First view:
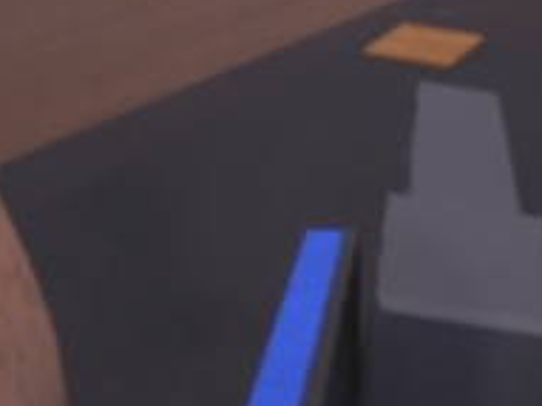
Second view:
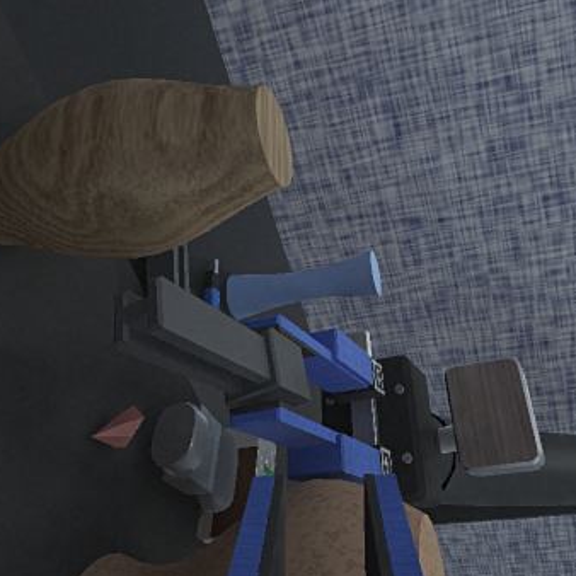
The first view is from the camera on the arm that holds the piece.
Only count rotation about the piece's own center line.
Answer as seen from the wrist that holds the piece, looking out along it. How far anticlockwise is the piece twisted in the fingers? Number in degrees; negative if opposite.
-10
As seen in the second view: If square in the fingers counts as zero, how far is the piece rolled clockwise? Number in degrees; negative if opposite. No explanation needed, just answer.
-10
